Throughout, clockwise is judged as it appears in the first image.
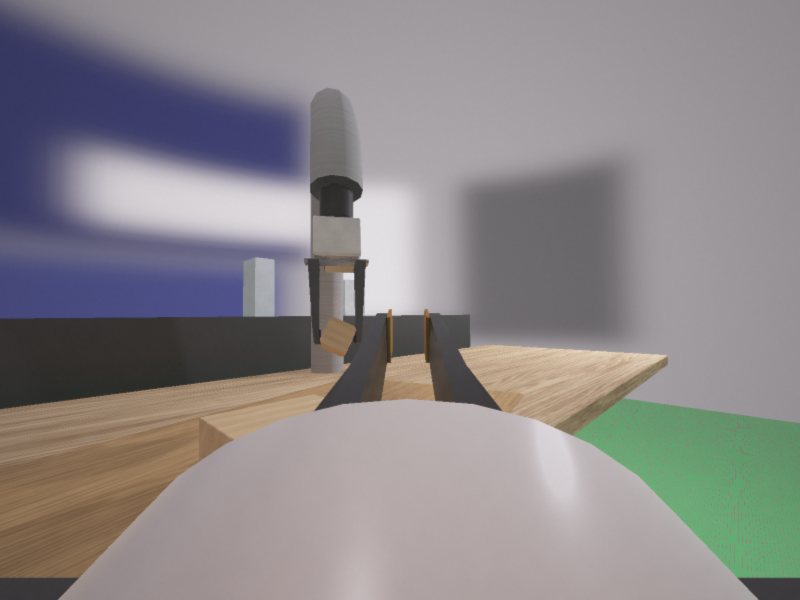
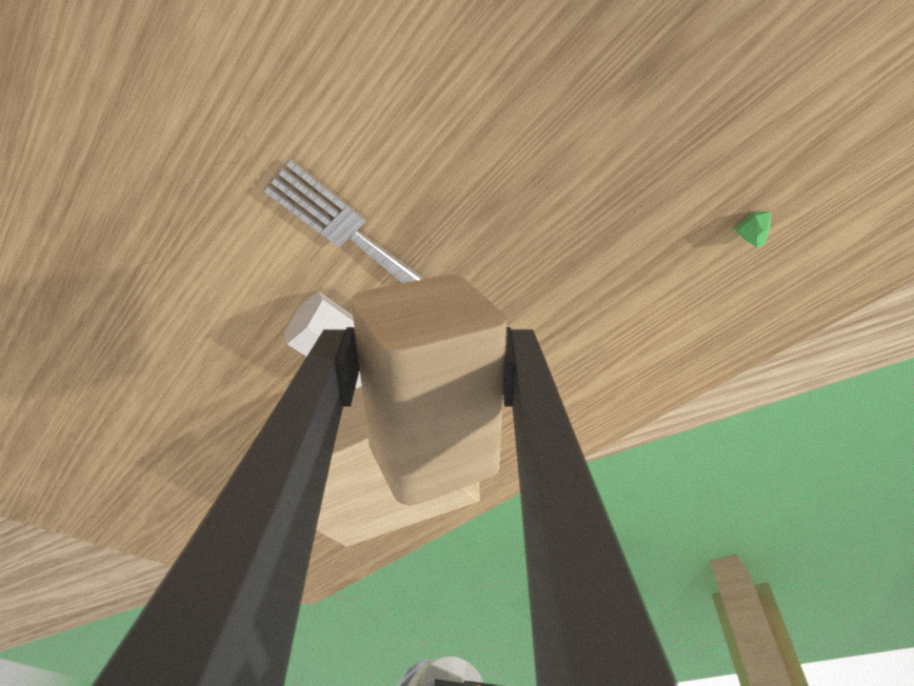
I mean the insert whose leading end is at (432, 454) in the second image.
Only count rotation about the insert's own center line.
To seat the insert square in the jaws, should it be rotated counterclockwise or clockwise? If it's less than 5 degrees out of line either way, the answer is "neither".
counterclockwise
